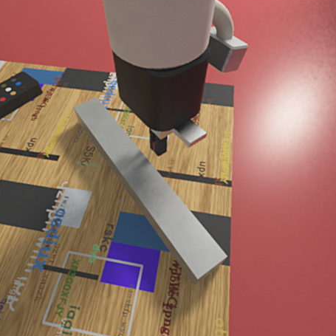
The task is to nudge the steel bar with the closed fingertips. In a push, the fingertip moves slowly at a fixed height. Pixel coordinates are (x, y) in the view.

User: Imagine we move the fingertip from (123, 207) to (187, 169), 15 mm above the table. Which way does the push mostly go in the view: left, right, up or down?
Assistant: right

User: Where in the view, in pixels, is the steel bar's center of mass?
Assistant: (136, 174)

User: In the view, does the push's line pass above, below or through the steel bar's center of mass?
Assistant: Below it

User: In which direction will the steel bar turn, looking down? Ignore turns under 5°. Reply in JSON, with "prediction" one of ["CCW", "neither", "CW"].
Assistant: {"prediction": "CCW"}
